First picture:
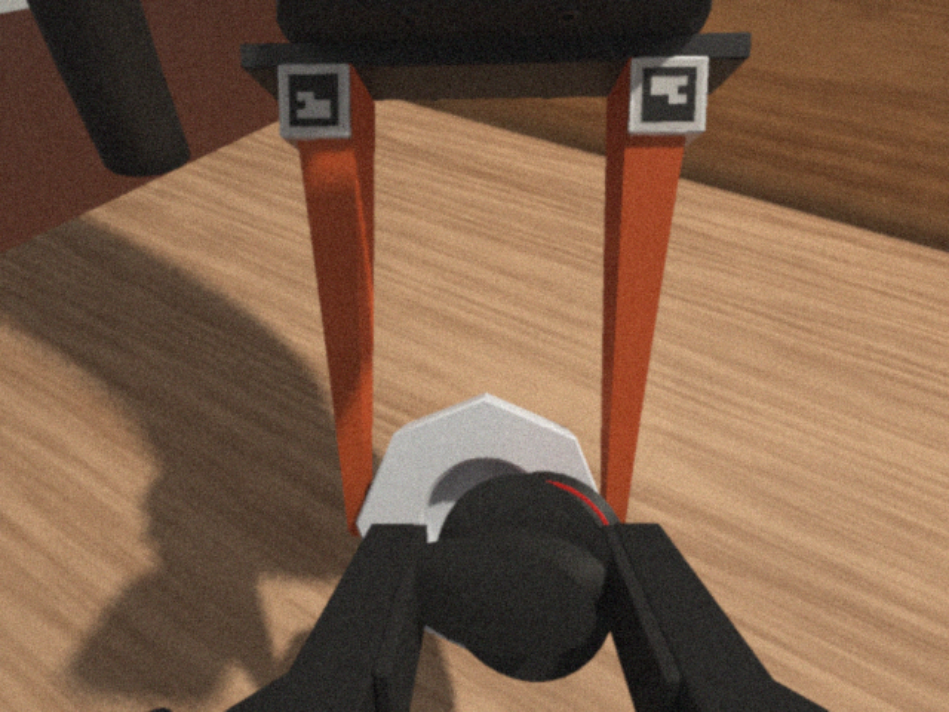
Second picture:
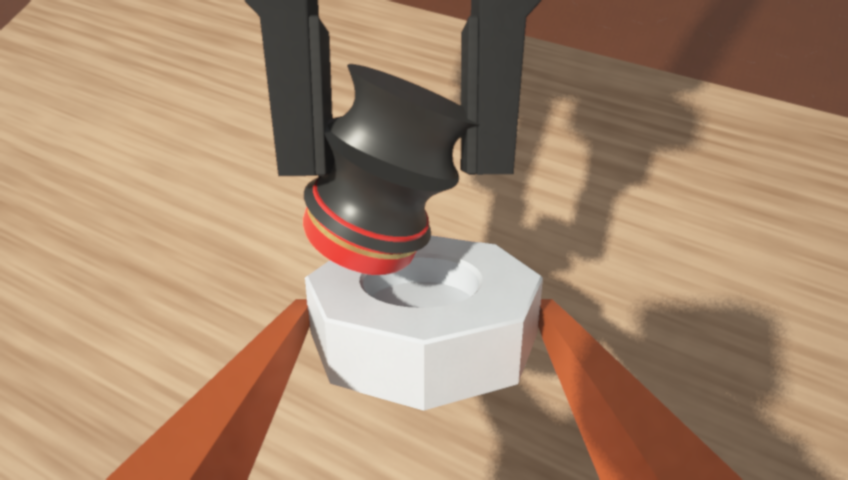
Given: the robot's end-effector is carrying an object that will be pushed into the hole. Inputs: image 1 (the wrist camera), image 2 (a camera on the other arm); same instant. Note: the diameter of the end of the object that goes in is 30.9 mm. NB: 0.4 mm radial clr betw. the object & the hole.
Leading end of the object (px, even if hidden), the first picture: (558, 547)
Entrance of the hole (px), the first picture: (486, 524)
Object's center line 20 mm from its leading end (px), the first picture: (530, 565)
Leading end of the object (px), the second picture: (358, 238)
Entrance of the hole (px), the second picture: (421, 277)
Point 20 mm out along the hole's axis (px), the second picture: (420, 207)
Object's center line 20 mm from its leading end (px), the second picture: (384, 175)
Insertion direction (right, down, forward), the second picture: [0.00, 0.93, 0.37]
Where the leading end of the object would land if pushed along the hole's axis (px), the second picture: (360, 275)
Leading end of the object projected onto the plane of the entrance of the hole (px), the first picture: (552, 530)
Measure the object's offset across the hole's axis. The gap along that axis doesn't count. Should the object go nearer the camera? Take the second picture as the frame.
Yes
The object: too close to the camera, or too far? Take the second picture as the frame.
Too far
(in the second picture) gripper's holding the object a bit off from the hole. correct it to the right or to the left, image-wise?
to the right
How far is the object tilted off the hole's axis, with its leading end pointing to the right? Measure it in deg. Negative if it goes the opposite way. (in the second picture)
-22
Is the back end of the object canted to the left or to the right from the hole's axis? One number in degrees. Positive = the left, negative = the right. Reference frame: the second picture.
-22
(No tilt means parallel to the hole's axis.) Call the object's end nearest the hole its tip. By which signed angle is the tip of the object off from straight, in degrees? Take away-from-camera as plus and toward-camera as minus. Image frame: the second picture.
+12°
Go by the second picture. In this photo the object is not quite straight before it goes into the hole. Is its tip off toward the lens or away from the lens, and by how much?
Away from the lens, 12°
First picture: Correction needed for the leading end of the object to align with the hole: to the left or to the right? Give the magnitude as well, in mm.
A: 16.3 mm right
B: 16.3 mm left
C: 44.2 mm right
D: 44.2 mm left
B
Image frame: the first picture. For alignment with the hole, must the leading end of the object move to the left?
Yes
